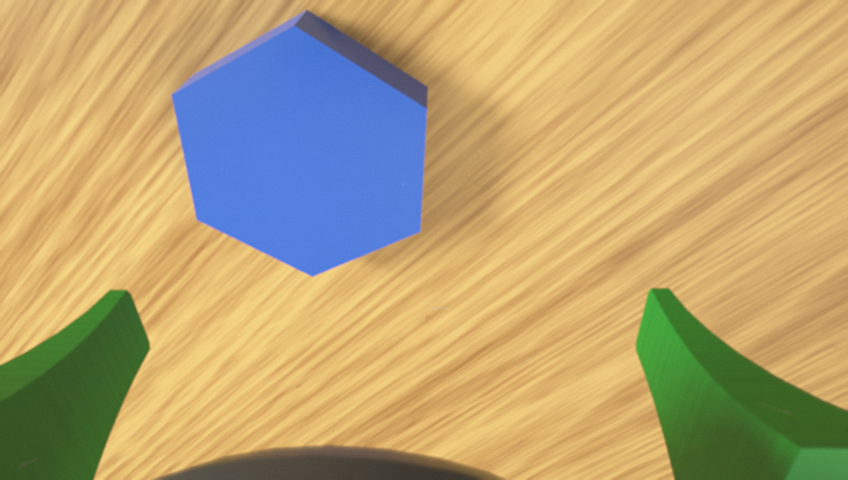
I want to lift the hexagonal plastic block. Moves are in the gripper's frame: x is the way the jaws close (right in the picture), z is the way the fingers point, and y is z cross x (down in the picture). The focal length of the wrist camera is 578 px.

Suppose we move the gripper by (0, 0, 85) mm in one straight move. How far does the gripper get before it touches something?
About 72 mm
